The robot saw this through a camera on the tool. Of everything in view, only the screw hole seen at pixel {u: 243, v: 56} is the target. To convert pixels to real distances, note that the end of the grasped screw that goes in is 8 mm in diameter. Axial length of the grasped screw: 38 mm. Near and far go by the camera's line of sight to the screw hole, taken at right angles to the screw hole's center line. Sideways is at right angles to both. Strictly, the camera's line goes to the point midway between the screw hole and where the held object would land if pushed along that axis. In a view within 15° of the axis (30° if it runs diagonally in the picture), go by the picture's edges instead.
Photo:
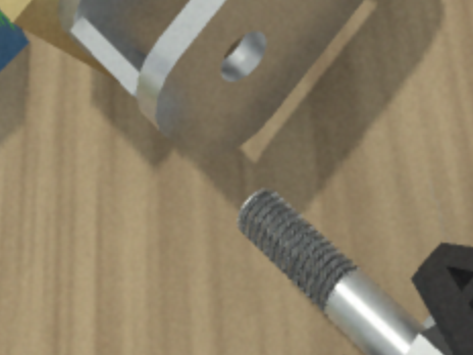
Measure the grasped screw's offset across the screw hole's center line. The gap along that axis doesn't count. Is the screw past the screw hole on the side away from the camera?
Yes
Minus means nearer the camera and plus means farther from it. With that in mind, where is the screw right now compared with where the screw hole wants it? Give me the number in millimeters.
+12.0 mm
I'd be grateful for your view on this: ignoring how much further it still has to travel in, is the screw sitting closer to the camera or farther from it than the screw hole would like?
farther
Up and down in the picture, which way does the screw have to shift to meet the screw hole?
Up
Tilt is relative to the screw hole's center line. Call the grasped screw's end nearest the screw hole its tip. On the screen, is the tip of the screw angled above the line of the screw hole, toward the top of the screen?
No
